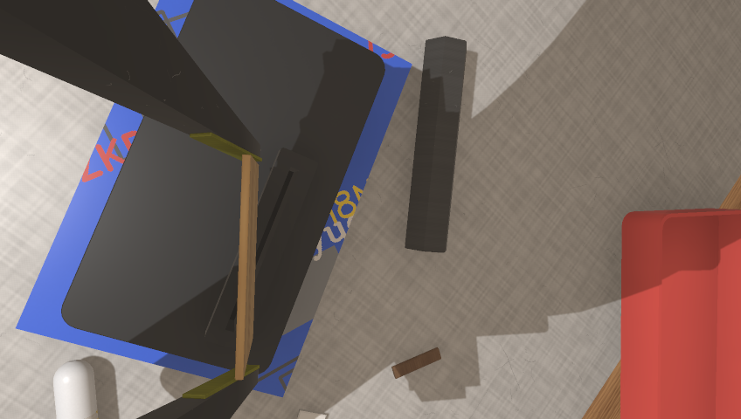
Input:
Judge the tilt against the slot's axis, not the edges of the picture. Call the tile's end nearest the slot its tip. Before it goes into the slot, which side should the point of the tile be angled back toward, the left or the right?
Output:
It should be angled back toward the left.
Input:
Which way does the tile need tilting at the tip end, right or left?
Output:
Left
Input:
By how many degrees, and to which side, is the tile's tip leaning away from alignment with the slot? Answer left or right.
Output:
7 degrees, right
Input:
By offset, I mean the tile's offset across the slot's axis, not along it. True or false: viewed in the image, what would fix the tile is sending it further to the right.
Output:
True
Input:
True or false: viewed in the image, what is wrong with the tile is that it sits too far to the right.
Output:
False
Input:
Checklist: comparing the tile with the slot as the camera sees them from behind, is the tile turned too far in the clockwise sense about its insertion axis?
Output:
No
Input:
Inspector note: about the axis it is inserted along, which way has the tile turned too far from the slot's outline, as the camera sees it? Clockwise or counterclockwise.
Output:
counterclockwise
